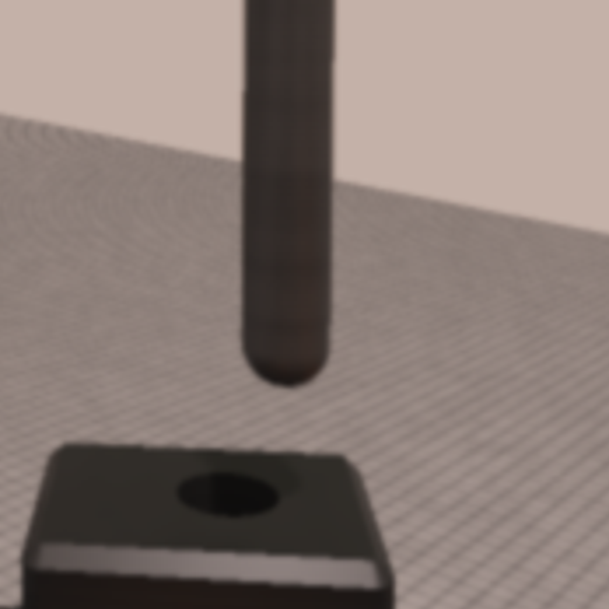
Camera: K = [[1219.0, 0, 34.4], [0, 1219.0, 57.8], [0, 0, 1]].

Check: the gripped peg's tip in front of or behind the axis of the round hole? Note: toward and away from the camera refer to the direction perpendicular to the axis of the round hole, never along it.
In front

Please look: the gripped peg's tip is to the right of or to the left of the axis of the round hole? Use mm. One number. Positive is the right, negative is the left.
+5.0
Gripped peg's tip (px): [285, 384]
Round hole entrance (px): [227, 494]
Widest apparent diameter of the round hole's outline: 104 px
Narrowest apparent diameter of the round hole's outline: 44 px
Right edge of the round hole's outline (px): [279, 497]
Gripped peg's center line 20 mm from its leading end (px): [287, 157]
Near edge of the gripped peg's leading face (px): [285, 391]
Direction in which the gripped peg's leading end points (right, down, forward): [0.01, 1.00, 0.08]
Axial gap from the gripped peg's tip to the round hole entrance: 11.5 mm
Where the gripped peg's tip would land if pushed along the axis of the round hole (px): [283, 512]
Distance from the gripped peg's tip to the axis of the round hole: 5.8 mm
